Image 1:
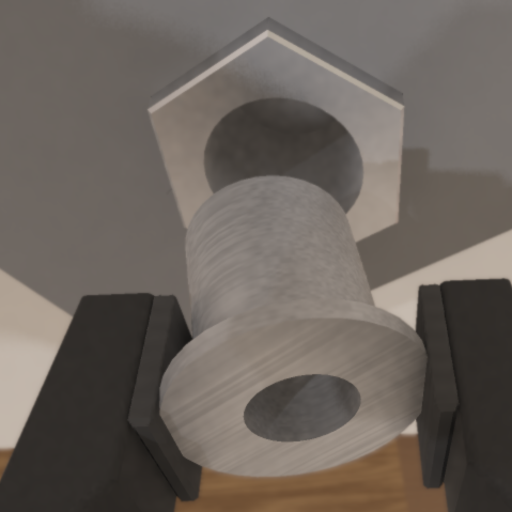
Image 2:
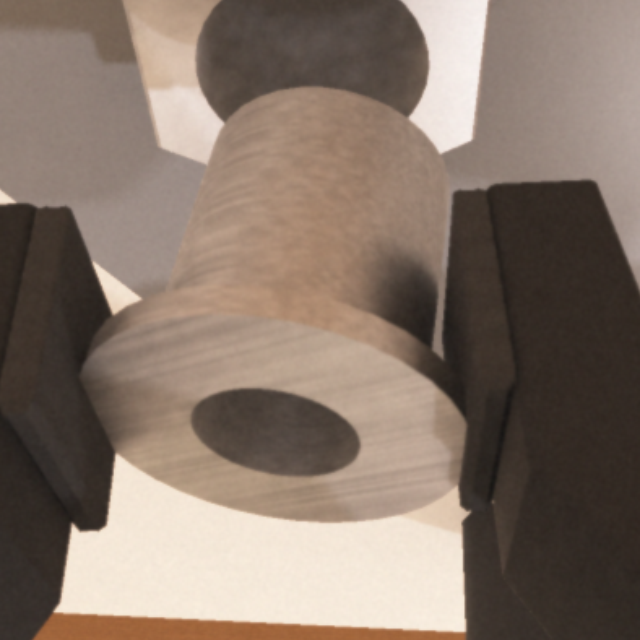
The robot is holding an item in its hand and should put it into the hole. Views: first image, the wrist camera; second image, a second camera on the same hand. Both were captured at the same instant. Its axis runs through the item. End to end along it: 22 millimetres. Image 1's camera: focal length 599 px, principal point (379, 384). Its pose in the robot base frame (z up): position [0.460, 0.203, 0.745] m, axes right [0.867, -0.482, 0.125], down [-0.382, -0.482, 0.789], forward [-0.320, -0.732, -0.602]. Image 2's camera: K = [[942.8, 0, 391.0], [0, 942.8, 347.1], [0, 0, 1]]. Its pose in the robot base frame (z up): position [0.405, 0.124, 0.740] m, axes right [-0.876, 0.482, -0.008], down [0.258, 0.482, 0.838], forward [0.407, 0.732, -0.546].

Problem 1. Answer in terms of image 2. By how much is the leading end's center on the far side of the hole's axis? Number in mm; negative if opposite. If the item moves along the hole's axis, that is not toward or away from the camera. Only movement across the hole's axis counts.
0.0
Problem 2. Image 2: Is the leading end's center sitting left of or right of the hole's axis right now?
Right
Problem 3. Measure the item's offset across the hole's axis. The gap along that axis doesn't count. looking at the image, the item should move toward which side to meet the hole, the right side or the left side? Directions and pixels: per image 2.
the left side
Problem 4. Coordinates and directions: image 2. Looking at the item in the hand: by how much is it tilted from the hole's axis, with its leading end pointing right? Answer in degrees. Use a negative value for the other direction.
10.1
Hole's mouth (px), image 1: (285, 173)
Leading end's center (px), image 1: (271, 246)
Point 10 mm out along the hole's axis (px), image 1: (282, 228)
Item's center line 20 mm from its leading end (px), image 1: (300, 393)
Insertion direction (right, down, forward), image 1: [-0.06, -0.82, 0.58]
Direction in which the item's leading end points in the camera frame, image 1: [-0.23, -0.80, 0.56]
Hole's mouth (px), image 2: (313, 71)
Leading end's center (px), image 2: (330, 183)
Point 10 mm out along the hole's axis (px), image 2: (315, 155)
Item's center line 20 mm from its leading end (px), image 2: (281, 409)
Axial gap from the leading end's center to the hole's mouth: 13.1 mm
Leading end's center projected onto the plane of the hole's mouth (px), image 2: (327, 71)
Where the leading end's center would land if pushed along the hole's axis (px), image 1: (275, 173)
